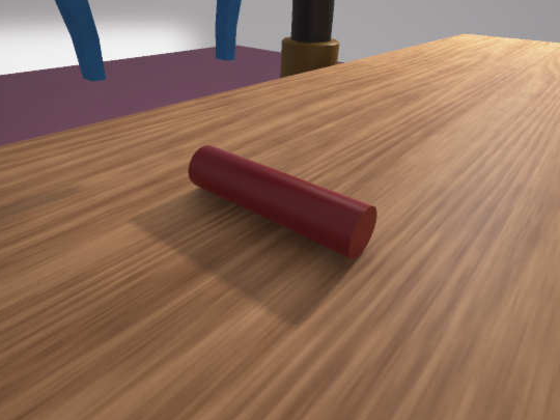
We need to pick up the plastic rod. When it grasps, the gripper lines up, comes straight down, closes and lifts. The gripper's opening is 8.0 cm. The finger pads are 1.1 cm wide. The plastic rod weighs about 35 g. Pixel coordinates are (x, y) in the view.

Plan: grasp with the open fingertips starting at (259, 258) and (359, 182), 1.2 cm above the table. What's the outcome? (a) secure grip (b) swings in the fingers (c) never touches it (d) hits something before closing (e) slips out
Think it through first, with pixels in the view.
Way in: clear.
The fingers overlap it by 1.1 cm from their tips.
Width at the pads: 2.2 cm
Once gripped, the pads press on it about 5° from head-on.
Weight: about 35 g
Center of mass: (272, 194), 2.5 cm horizontally from the middle of where it's gripped
The pads can hold that.
Answer: a
